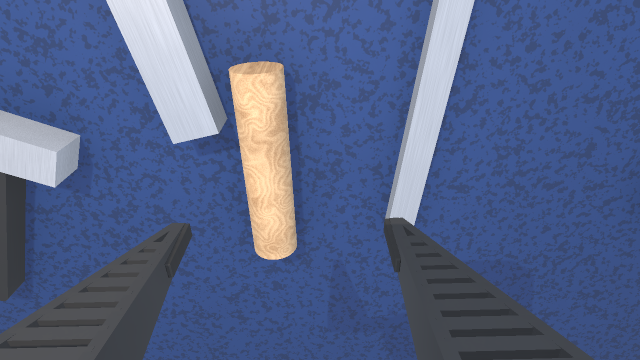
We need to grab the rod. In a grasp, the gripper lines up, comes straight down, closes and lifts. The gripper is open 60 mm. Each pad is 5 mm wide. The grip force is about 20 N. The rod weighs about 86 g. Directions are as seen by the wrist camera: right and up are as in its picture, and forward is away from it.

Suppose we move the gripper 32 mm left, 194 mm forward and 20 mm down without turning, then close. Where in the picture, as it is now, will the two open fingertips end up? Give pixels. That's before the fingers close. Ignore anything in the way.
[232, 223] and [305, 221]

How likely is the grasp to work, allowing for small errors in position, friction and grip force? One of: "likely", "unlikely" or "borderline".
likely

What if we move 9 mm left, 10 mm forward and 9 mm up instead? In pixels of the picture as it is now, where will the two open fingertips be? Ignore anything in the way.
[173, 199] and [351, 195]

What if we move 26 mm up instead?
[191, 144] and [383, 139]
